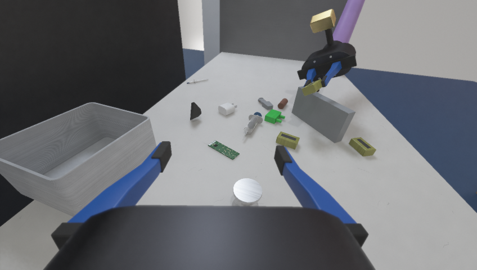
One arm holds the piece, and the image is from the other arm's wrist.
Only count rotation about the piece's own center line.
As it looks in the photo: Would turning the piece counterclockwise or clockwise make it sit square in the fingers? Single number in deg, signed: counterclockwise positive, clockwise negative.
-9.9
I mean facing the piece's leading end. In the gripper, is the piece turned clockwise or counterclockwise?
counterclockwise
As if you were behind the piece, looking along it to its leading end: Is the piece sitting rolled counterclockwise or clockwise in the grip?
clockwise
